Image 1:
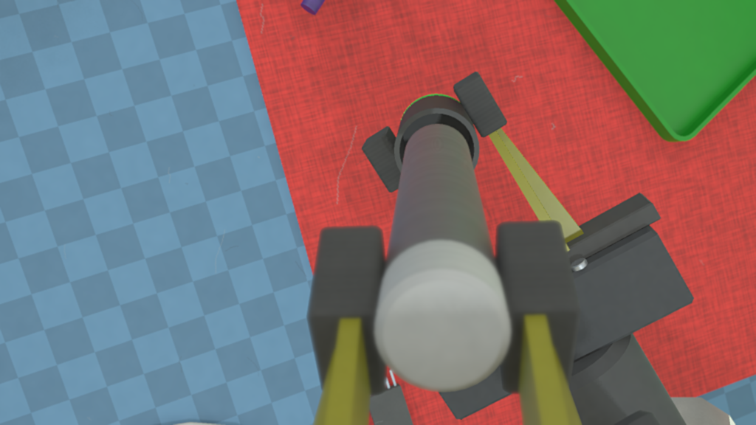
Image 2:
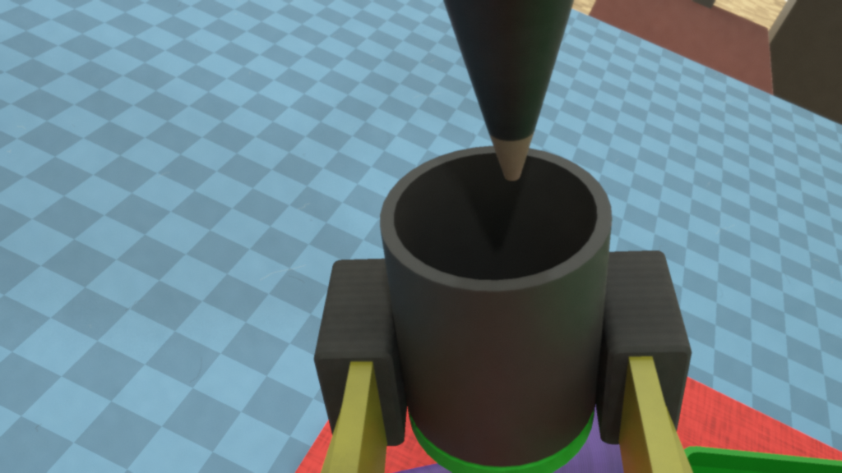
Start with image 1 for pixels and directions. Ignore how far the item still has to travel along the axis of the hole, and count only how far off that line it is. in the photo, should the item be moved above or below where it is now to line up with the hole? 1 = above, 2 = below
2
